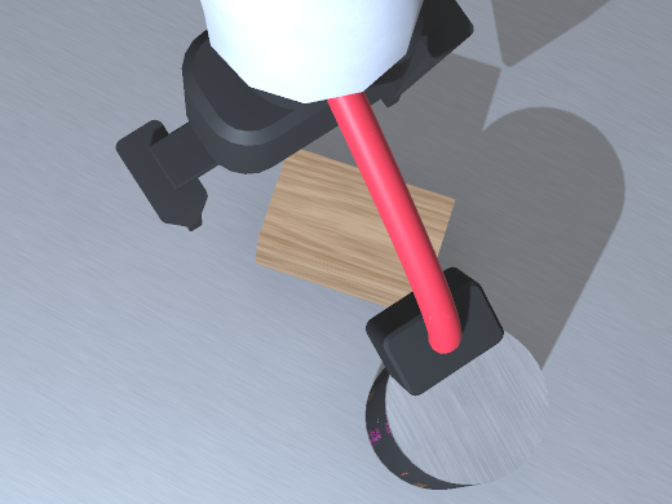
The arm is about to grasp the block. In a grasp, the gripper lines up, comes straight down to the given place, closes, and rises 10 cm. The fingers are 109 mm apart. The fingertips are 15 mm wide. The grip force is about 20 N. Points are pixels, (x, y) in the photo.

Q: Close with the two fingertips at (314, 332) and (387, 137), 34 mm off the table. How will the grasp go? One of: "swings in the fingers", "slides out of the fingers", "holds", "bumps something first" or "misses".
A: holds
